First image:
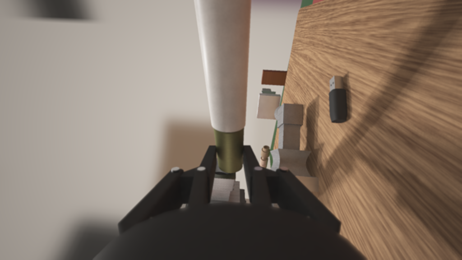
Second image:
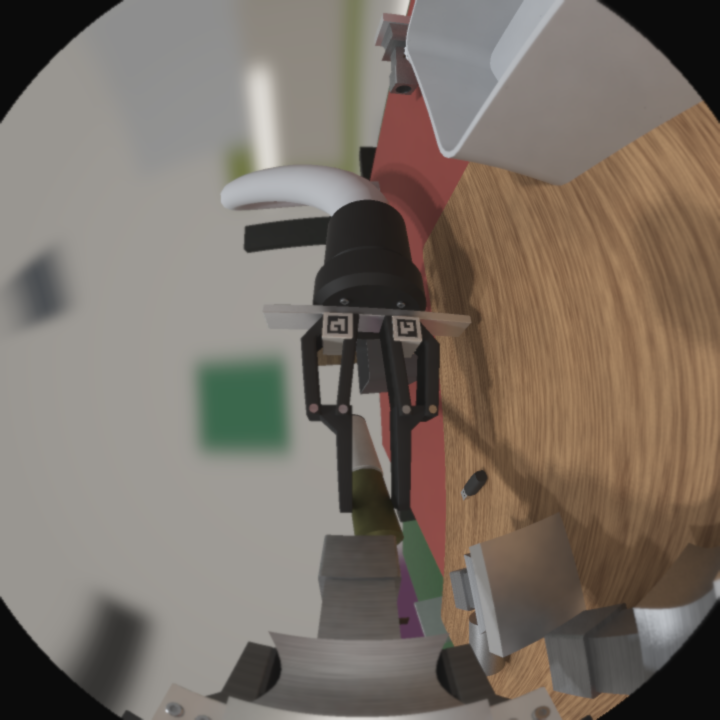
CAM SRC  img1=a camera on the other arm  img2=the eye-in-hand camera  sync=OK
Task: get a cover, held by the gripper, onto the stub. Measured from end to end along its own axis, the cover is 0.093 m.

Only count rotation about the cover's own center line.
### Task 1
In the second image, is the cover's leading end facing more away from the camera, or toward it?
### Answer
away
